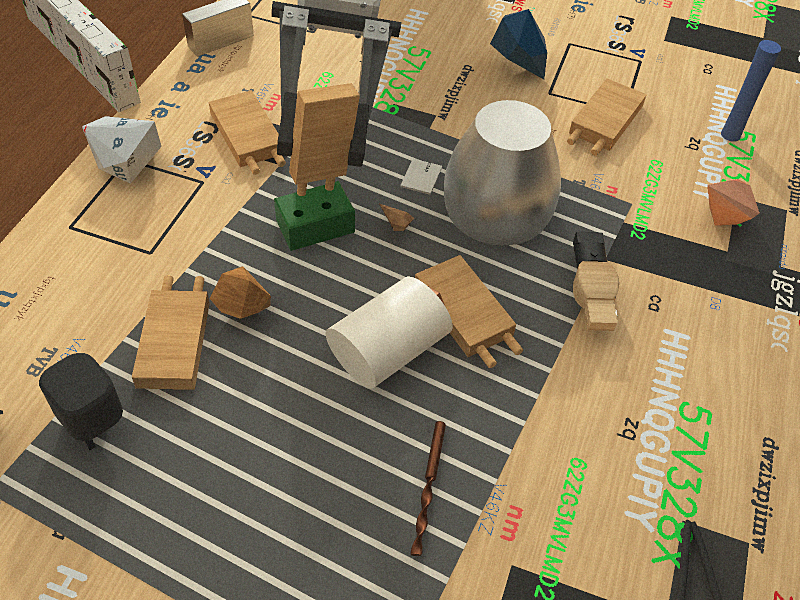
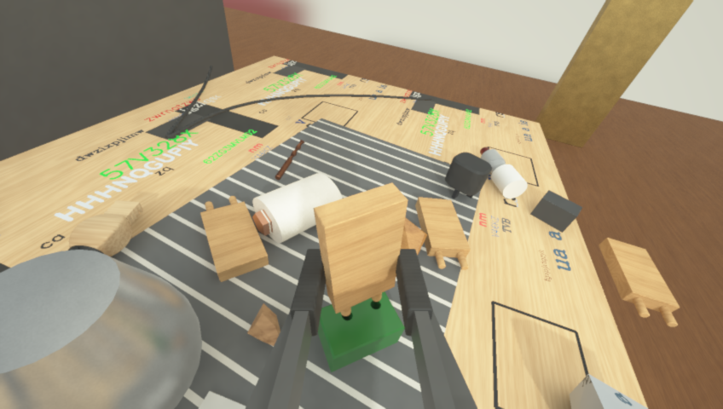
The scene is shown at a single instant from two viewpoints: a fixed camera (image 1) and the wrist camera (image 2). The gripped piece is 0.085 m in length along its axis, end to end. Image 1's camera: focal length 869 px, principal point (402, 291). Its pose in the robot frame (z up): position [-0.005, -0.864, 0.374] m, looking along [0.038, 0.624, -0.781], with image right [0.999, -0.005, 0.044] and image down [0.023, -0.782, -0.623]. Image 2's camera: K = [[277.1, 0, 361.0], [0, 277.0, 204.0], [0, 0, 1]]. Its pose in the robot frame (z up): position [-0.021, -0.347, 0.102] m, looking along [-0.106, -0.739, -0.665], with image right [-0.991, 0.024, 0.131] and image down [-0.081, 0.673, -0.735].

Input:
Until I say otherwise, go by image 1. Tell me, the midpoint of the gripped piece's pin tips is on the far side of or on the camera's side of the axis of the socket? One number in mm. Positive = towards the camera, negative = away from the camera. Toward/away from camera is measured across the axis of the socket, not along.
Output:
-4
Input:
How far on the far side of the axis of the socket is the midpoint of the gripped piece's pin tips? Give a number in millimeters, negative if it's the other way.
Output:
4
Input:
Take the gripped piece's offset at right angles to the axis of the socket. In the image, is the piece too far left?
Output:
No
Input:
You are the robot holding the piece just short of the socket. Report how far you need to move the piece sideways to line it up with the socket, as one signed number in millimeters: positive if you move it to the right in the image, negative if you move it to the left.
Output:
-3 mm
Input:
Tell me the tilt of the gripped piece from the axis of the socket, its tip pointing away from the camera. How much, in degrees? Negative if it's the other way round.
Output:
0
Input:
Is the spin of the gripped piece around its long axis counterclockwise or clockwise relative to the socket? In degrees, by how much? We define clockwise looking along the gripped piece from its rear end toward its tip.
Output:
counterclockwise, 1°
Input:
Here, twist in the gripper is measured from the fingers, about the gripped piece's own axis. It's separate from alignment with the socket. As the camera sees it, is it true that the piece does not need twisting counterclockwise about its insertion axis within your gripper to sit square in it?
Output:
Yes
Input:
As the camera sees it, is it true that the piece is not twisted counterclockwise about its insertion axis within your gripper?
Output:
No
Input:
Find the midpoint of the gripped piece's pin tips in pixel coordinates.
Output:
(315, 190)
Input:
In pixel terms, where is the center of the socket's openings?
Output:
(312, 209)
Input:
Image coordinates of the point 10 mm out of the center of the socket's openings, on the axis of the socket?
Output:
(312, 199)
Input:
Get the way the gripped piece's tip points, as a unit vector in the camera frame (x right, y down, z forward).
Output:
[-0.18, 0.63, 0.76]
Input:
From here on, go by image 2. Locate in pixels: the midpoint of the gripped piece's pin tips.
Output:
(361, 304)
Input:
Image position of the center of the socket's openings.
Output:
(361, 309)
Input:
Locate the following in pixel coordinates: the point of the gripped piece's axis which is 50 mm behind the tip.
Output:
(361, 255)
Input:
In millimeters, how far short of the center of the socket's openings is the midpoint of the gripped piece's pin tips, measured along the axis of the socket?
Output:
14 mm
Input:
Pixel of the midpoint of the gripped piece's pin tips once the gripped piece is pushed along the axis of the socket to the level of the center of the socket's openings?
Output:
(358, 315)
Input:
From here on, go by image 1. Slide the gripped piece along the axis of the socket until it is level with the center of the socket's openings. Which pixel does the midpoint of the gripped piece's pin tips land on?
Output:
(316, 205)
